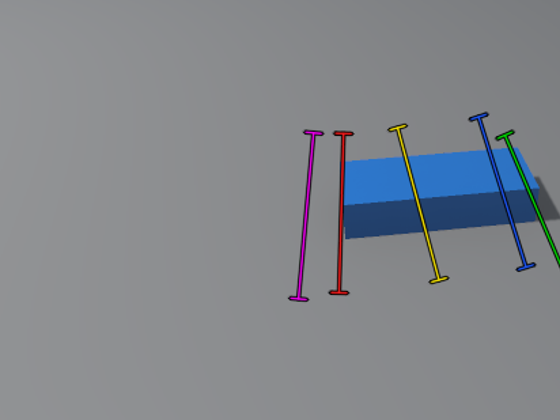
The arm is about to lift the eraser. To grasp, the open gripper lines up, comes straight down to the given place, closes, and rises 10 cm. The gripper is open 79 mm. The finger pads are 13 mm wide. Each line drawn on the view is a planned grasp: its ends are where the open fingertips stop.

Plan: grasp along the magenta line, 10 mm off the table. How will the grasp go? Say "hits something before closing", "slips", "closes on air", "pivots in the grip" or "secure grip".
closes on air
